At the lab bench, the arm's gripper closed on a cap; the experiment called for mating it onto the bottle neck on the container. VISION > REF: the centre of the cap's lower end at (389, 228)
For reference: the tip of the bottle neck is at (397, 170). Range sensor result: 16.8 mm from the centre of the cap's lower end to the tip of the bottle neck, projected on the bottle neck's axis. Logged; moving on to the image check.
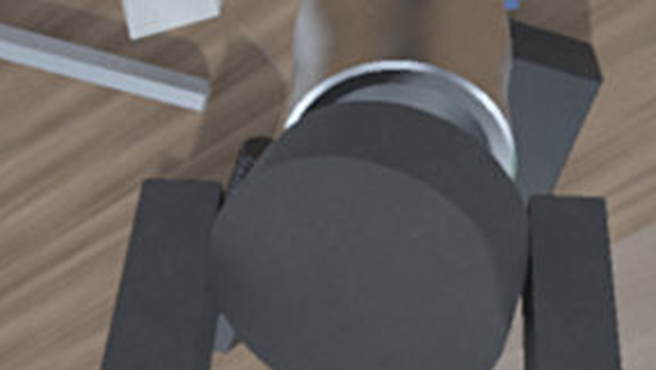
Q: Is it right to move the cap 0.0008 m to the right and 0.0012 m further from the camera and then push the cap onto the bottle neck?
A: No. Tilt the cap's tail end 15 degrees to the right, pivoting on its leading end. Then make that move, and push it straight on.
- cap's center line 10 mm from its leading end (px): (368, 270)
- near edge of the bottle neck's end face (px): (402, 68)
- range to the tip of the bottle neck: 15.7 cm
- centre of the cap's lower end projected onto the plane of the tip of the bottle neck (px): (393, 163)
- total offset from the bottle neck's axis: 0.0014 m
